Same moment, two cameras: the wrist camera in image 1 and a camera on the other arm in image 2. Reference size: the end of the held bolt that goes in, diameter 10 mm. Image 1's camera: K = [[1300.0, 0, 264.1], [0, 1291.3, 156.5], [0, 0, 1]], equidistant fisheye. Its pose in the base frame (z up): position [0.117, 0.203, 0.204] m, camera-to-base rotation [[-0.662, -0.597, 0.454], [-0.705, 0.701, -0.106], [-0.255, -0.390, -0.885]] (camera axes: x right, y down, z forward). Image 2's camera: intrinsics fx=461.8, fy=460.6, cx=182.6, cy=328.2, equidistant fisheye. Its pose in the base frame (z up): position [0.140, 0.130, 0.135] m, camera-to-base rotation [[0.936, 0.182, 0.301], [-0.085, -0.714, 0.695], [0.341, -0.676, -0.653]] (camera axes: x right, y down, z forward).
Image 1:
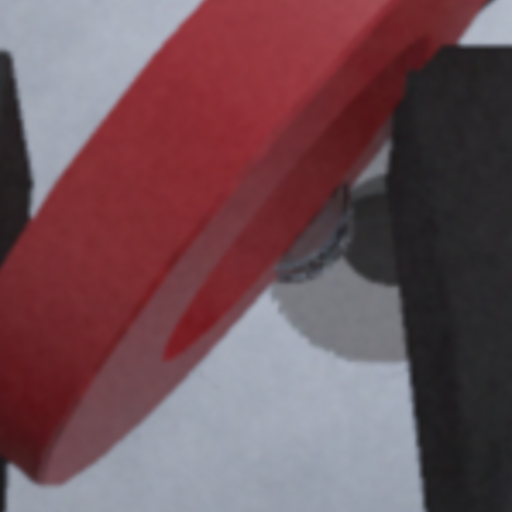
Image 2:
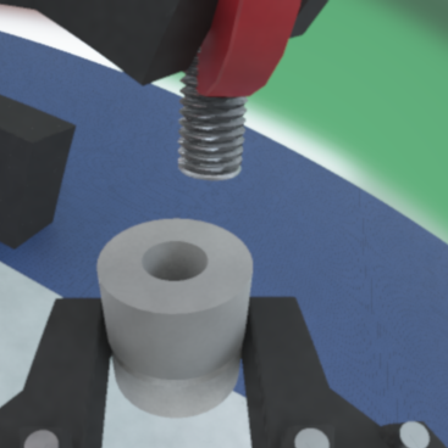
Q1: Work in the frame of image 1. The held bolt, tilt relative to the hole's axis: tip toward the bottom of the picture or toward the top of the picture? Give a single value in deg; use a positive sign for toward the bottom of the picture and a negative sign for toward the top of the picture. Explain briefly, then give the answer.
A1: Tip at (291, 224)
50 mm back along its center line: (226, 115)
If it were straight, that would be at (300, 95)
The difference has a component of 18.6 px toward the bottom of the picture
At about 22.62 px/mm, that's 18.6 / 22.62 = 0.8 mm
Its rear end leans asin(0.8 / 50) = 1° that way, so its tip points toward the top of the picture
Final answer: -1
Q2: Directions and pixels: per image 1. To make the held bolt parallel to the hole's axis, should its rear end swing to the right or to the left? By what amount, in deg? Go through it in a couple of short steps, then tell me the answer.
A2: Tip at (291, 224)
50 mm back along its center line: (226, 115)
If it were straight, that would be at (300, 95)
The difference has a component of 73.6 px to the left
At about 23.25 px/mm, that's 73.6 / 23.25 = 3.2 mm
Its rear end leans asin(3.2 / 50) = 4° that way, so its tip points to the right
Final answer: 4° right
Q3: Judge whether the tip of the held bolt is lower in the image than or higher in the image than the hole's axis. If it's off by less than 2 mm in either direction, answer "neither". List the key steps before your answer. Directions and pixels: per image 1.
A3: Tip at (291, 224), hole at (392, 229)
Gap along the axis ≈ 12.1 mm
Pushed straight in, it lands at (291, 238)
Its miss has a component of 9.0 px toward the bottom of the picture
Scale that way ≈ 10.93 px/mm
Offset = 9.0 / 10.93 = 0.8 mm
Final answer: neither
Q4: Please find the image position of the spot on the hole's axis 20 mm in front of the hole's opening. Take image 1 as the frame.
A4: (414, 201)
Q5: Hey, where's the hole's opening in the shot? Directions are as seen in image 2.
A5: (174, 259)
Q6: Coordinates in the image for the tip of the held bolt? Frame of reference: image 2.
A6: (209, 168)
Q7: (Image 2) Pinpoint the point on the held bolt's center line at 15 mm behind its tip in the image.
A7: (215, 74)
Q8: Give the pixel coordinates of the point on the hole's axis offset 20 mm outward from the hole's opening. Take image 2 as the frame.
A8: (173, 140)
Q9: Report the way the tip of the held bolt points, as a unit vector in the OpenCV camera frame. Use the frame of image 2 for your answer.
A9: [-0.03, 0.74, 0.67]
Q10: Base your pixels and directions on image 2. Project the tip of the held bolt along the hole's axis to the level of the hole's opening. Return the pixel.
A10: (207, 233)
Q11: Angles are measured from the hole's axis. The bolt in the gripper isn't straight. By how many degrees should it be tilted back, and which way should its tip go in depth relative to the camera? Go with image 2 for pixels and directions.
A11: 3°, tip away from the camera
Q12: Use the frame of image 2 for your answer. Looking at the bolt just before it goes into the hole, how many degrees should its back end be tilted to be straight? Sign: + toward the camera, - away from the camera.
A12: +3°
